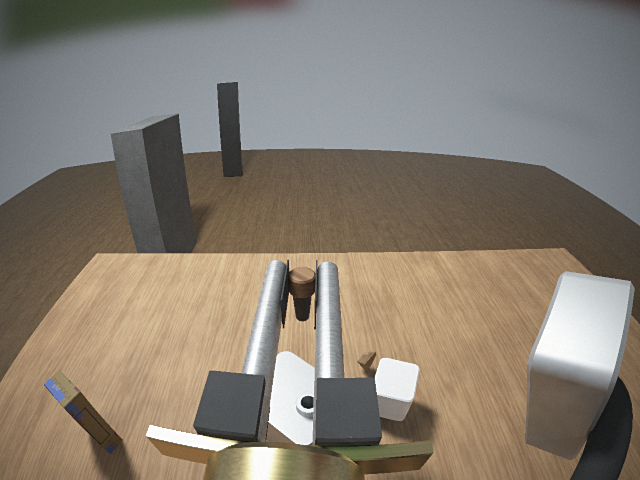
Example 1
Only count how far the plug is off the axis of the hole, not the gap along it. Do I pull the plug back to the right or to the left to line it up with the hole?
right

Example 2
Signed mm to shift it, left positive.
-3 mm

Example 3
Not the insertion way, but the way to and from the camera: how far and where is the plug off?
18 mm too far from the camera

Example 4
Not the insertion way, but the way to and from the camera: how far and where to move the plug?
18 mm closer to the camera
